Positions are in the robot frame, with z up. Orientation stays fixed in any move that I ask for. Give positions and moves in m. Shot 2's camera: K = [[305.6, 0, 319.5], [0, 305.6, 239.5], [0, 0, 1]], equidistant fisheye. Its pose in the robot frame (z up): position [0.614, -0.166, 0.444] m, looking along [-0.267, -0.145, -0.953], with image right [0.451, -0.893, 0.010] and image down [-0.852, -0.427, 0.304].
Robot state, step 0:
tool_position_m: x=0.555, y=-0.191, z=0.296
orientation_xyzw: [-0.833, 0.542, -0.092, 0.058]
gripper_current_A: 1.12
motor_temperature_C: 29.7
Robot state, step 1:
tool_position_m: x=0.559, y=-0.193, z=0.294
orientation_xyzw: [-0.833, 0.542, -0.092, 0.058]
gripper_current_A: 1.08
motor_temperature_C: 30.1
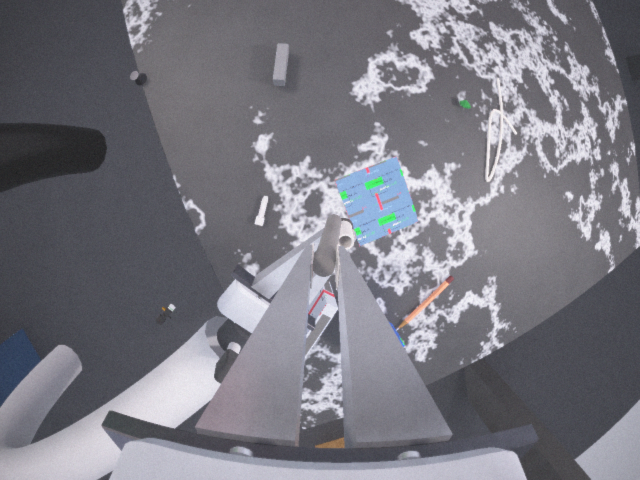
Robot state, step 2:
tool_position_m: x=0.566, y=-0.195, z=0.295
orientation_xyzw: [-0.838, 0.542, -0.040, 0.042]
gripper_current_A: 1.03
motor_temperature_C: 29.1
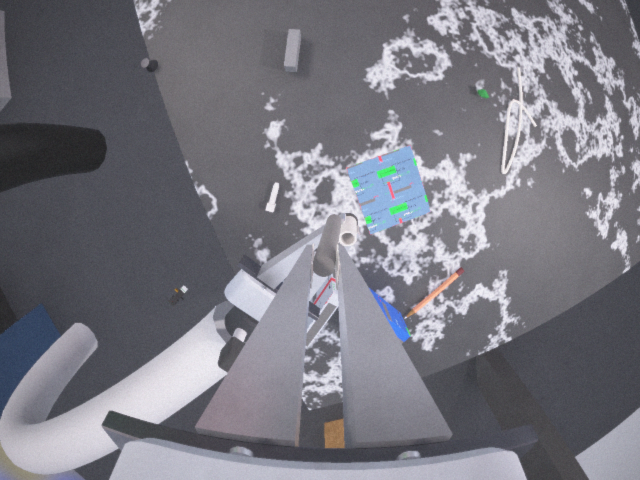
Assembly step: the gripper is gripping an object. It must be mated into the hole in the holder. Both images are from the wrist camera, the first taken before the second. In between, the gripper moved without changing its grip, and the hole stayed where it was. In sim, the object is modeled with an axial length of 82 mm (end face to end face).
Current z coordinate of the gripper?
0.295 m

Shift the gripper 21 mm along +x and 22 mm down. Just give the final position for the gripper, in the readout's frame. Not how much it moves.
x=0.587, y=-0.195, z=0.273
